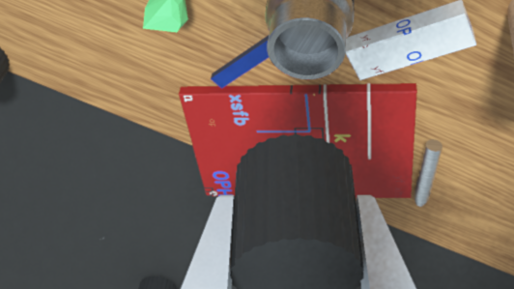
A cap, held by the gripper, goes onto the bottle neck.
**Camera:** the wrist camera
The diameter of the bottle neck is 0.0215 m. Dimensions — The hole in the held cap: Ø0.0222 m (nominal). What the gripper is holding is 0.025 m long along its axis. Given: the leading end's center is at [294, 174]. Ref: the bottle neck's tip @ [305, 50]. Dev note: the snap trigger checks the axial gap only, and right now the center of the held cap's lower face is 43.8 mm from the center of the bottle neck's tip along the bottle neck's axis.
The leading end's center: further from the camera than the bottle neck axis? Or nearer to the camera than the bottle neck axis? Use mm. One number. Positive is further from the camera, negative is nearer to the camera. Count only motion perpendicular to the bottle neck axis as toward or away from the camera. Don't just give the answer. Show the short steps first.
Leading end at [294, 174], bottle neck at [305, 50]
Gap along the axis ≈ 43.8 mm
Pushed straight on, it lands at [305, 50]
Its miss has a component of 0.5 px nearer to the camera
Scale that way ≈ 2.86 px/mm
Offset = 0.5 / 2.86 = 0.2 mm
So: -0.2
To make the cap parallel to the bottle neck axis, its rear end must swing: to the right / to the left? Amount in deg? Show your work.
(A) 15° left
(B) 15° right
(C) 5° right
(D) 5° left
Leading end at [294, 174]
20 mm back along its center line: [296, 252]
If it were straight, that would be at [286, 251]
The difference has a component of 9.7 px to the right
At about 5.05 px/mm, that's 9.7 / 5.05 = 1.9 mm
Its rear end leans asin(1.9 / 20) = 5° that way, so its leading end points to the left
So: D
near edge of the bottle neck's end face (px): [308, 20]
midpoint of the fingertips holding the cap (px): [295, 204]
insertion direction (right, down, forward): [0.10, -0.67, 0.74]
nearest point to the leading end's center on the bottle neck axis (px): [294, 174]
